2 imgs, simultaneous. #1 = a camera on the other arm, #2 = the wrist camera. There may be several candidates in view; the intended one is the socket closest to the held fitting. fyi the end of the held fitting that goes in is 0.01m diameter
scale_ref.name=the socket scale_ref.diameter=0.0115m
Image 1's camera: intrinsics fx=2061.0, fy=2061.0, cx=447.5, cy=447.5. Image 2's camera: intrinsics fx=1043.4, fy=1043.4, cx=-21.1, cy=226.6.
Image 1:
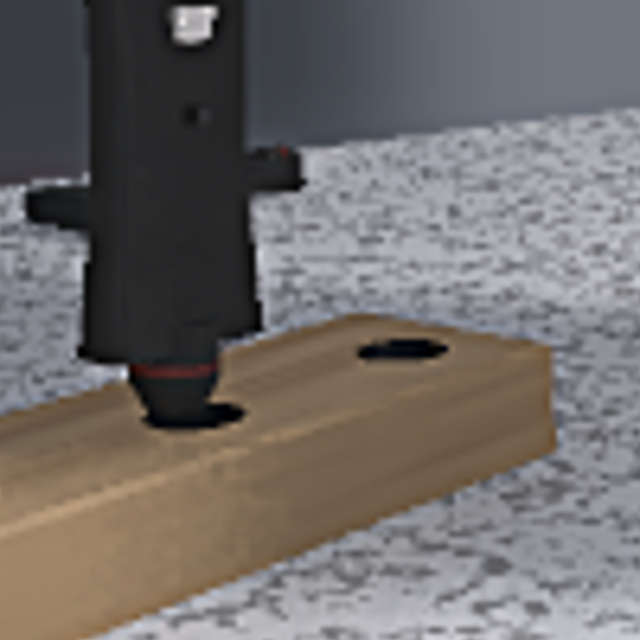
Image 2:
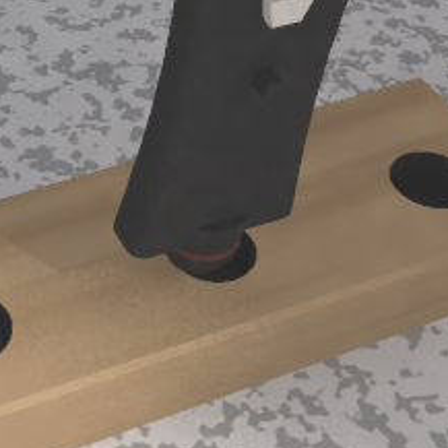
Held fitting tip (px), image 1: (174, 405)
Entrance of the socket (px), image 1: (194, 416)
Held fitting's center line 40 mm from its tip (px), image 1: (167, 29)
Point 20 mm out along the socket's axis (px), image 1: (180, 237)
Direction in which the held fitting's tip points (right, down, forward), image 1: [-0.02, 0.95, 0.30]
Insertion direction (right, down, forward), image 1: [0.04, 0.96, 0.29]
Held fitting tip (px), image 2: (193, 253)
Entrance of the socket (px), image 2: (212, 249)
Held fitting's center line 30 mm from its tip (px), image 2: (243, 71)
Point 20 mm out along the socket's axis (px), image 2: (235, 134)
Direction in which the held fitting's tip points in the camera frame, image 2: [-0.02, 0.66, 0.75]
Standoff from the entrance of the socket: 2.5 mm
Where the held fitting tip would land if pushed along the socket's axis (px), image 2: (190, 266)
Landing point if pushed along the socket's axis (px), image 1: (176, 427)
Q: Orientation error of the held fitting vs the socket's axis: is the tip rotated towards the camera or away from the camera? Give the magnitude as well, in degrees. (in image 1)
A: Away, 1°
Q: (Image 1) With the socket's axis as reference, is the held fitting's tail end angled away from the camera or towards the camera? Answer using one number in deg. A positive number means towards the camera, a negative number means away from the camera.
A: 1
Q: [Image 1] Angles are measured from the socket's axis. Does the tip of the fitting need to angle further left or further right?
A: Further right
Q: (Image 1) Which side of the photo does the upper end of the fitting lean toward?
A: The right.
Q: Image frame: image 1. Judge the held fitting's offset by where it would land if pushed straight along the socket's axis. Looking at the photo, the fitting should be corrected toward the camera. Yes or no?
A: No
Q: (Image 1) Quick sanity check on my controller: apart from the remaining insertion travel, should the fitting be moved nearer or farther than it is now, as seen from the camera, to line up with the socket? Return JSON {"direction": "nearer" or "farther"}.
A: {"direction": "farther"}
